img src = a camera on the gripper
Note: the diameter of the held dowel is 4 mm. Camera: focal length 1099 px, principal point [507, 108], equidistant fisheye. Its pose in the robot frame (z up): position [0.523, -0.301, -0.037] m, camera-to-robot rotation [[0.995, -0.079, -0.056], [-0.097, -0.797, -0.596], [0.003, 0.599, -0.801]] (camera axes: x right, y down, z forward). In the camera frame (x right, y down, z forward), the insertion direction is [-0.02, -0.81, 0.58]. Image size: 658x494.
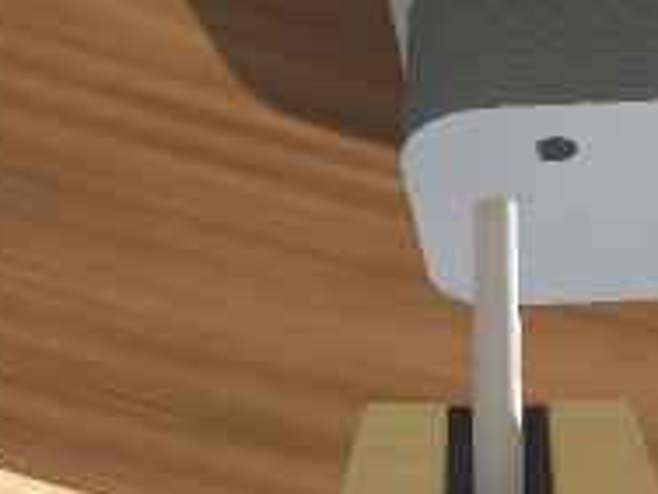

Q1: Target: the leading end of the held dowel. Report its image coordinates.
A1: [494, 207]

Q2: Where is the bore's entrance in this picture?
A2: [555, 149]

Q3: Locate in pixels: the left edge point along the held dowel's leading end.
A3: [473, 208]

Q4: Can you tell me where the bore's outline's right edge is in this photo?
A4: [577, 148]

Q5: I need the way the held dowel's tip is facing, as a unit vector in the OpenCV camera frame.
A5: [-0.02, -0.81, 0.58]

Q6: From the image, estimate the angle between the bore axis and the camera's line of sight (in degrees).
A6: 57 degrees

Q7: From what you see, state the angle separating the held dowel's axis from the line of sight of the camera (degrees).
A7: 60 degrees

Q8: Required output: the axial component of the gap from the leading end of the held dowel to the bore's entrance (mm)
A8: 11 mm

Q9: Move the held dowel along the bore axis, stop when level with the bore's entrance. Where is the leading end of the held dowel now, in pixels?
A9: [493, 110]

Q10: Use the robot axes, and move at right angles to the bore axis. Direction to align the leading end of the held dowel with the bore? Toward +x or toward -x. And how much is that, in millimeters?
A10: +x, 6 mm

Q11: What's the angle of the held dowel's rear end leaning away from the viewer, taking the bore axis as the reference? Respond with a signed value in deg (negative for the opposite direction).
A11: 0

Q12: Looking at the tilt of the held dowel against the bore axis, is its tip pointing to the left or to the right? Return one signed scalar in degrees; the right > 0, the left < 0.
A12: 0

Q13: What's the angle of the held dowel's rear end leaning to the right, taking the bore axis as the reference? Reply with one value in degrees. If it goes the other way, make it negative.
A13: 0

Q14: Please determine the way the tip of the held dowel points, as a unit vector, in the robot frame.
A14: [0.01, 0.30, -0.95]

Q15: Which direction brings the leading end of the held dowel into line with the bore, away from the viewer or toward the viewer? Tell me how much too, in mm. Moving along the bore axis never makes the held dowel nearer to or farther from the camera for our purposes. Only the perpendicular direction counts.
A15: Away, 8 mm
